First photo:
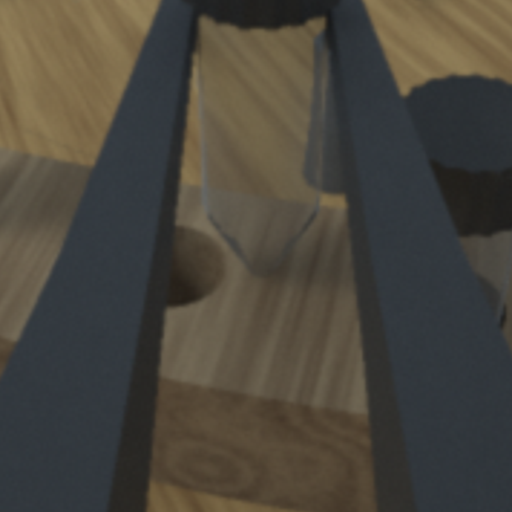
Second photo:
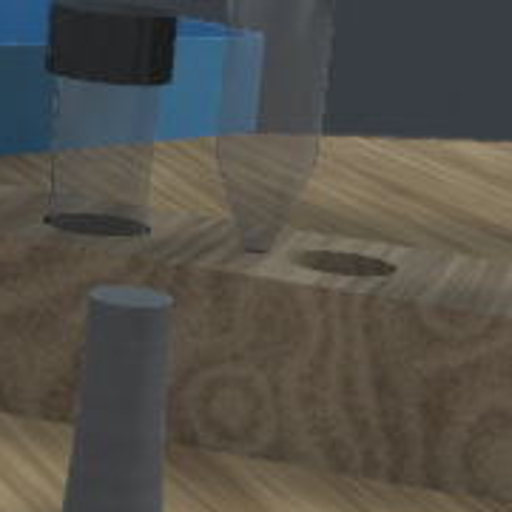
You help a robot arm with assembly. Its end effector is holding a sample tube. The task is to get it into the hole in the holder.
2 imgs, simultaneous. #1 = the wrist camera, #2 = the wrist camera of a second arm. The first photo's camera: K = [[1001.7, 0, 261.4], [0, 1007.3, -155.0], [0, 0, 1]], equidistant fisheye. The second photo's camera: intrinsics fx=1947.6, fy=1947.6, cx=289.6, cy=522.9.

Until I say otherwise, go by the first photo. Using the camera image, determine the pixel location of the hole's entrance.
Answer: x=168, y=264
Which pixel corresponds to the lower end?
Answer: x=261, y=267
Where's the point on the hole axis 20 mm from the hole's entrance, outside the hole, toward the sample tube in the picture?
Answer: x=160, y=164
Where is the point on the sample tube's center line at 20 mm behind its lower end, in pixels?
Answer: x=261, y=173
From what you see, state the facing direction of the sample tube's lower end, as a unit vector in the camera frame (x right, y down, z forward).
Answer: [0.00, 0.90, 0.43]
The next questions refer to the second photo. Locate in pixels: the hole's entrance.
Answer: x=342, y=263
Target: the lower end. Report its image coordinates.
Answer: x=256, y=251
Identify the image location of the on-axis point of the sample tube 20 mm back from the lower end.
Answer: x=269, y=125
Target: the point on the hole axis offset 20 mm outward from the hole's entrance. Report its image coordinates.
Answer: x=357, y=138
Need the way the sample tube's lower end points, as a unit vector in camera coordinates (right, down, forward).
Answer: [-0.11, 0.96, 0.27]
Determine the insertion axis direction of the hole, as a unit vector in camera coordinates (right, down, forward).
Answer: [-0.11, 0.94, 0.33]
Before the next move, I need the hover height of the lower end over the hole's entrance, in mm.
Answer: 0
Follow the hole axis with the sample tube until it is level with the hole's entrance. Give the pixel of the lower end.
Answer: x=255, y=253
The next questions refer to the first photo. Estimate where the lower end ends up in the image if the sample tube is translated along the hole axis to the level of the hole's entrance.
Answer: x=261, y=268
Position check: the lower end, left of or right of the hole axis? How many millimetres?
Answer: 14 mm right
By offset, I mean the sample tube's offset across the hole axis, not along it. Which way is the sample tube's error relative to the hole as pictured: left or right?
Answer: Right
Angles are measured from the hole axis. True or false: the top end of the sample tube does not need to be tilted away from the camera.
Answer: False
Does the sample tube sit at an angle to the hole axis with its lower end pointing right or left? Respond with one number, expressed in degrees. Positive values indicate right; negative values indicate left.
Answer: 0
